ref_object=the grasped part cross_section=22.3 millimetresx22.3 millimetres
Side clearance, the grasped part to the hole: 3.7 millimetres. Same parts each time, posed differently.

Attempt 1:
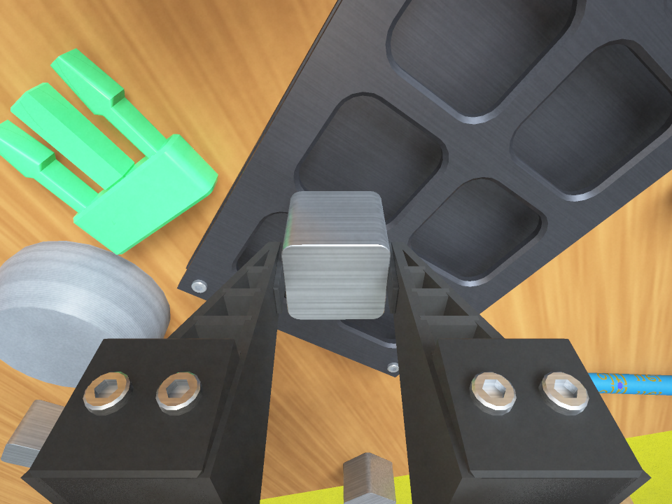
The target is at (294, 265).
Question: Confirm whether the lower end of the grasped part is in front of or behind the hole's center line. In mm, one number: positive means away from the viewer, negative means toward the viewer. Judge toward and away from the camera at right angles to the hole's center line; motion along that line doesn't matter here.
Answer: -19

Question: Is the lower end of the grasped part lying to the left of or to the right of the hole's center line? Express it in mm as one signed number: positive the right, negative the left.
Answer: 11

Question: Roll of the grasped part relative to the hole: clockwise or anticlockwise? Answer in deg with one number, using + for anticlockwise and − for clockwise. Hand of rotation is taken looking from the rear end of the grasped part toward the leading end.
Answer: 34
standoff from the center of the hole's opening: 6 mm

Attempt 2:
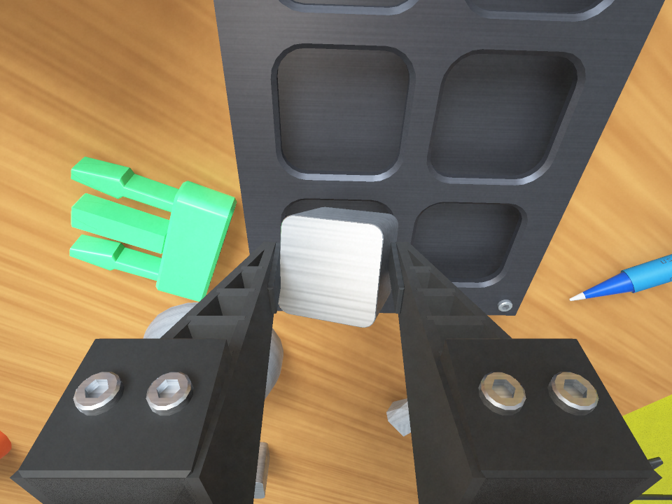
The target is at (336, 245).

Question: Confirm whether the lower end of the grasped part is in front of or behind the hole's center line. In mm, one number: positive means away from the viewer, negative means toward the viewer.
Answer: -7

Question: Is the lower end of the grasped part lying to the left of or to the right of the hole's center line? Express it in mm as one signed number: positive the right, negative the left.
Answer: 4

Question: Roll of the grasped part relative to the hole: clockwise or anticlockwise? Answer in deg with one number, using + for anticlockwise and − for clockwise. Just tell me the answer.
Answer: 2
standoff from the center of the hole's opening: 11 mm

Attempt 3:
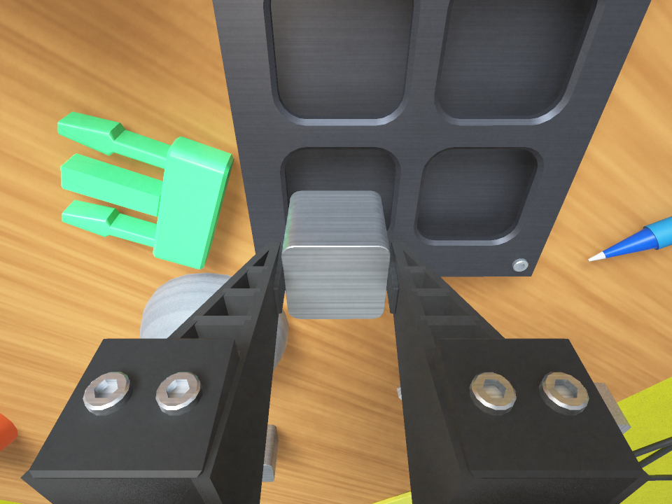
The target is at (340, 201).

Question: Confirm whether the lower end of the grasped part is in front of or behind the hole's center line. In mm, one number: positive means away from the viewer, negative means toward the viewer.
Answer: 1

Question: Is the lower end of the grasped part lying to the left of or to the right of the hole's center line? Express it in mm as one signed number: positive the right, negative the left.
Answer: -1

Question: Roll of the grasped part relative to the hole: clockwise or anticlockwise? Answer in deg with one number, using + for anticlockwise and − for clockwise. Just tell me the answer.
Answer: 0
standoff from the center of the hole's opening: 11 mm

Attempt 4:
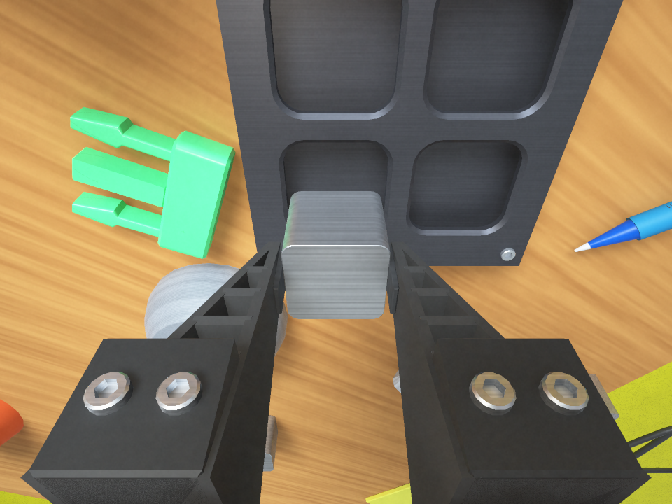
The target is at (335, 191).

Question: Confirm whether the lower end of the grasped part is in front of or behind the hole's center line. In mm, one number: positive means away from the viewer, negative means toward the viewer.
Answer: 0

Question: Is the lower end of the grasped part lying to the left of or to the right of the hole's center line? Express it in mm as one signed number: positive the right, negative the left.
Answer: 0

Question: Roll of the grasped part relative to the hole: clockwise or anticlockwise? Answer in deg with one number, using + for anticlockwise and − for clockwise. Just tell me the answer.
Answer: 0
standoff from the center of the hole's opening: 18 mm

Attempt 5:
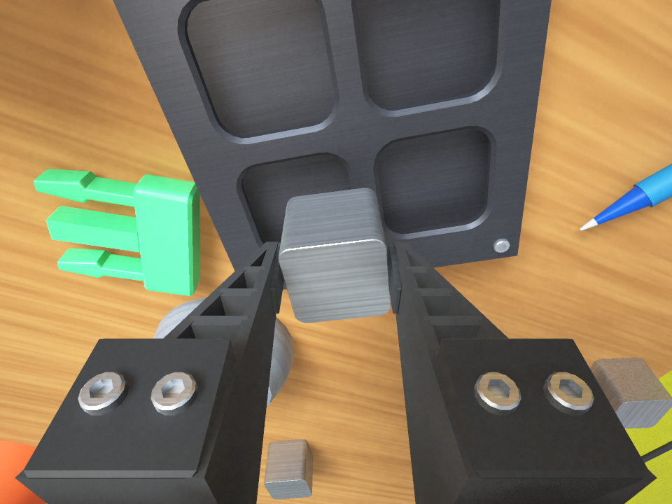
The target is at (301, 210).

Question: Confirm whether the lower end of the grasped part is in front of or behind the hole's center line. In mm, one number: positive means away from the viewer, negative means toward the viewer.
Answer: -2

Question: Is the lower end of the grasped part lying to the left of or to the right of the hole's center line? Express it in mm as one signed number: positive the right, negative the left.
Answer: 9

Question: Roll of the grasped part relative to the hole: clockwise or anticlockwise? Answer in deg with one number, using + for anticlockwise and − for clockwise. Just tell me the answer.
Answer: -3
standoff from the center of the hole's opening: 12 mm

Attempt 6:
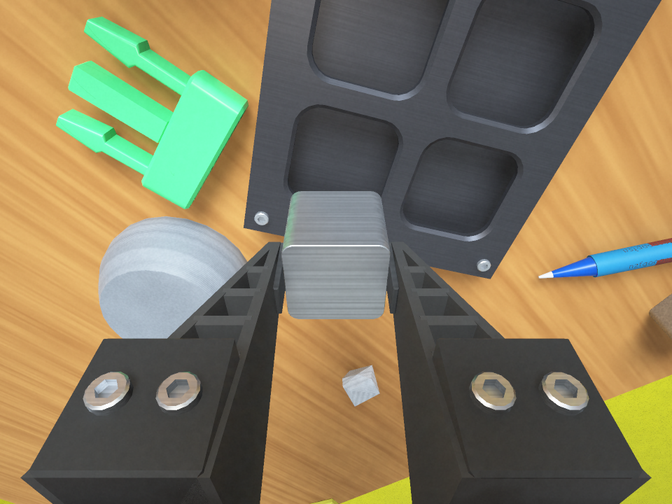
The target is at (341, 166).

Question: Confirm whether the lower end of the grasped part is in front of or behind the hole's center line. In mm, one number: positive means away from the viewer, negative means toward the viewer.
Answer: 7

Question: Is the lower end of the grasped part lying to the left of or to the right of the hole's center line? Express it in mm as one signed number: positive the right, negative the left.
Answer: -1

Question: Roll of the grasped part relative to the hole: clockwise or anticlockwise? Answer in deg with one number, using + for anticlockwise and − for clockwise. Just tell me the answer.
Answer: 14
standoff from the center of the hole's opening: 24 mm

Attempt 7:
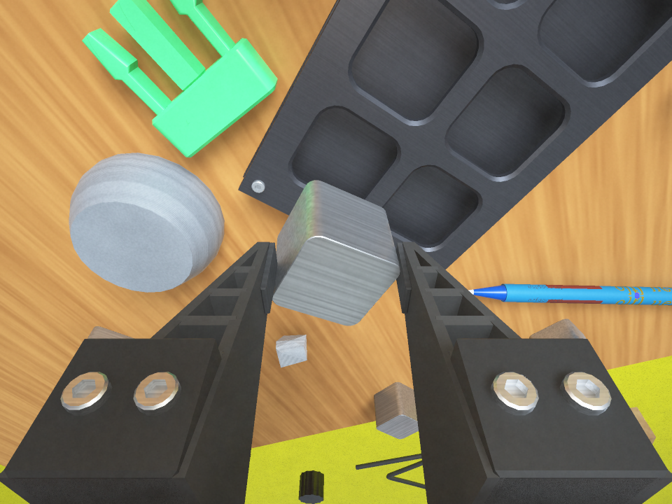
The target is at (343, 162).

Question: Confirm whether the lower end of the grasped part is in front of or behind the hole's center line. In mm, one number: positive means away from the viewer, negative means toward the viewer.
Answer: -2

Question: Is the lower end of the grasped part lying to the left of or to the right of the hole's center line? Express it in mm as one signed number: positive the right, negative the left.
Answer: -4

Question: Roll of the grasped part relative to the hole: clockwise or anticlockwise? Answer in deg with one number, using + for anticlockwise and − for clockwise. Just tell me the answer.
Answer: 4
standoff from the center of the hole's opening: 40 mm

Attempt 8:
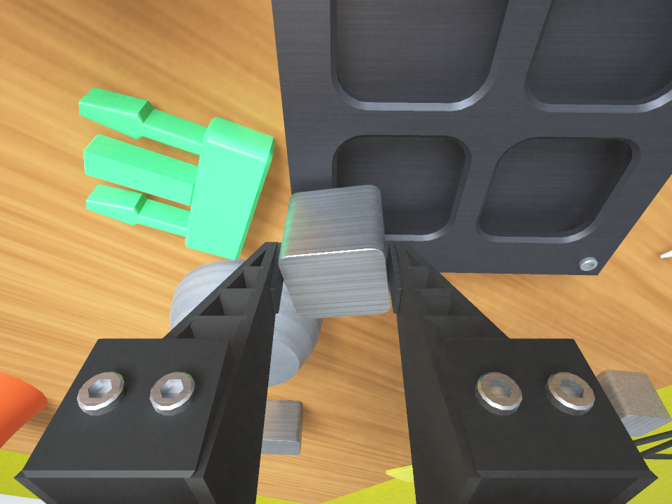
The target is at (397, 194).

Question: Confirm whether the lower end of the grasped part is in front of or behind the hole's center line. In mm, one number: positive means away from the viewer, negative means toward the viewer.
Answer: 6

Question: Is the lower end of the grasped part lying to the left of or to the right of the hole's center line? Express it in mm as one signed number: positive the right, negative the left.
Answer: -15

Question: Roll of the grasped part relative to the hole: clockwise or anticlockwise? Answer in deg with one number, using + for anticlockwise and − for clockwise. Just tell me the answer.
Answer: 9
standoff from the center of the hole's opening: 3 mm
